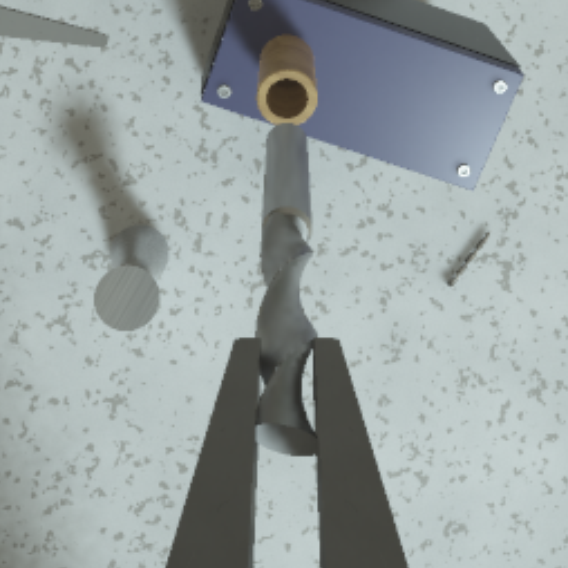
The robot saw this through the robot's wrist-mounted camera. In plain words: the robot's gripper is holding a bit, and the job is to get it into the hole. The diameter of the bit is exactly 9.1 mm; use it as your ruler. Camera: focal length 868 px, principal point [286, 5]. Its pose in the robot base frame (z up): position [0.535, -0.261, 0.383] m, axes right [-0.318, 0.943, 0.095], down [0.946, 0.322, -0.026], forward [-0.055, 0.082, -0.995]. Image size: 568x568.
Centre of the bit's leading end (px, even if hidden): [286, 140]
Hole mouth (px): [287, 98]
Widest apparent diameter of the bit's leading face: 33 px
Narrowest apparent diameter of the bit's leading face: 30 px
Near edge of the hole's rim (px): [287, 78]
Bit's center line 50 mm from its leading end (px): [286, 259]
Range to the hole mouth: 21.8 cm
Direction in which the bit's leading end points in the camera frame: [0.00, -0.25, 0.97]
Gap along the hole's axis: 25 mm
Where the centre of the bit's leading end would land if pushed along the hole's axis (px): [286, 100]

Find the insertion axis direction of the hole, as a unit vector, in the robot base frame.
[-0.29, 0.00, -0.96]

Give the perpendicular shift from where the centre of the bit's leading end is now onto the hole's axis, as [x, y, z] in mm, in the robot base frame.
[-0.5, -0.2, 0.2]

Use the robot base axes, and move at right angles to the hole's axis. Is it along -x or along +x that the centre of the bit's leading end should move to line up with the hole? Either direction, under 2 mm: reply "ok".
ok
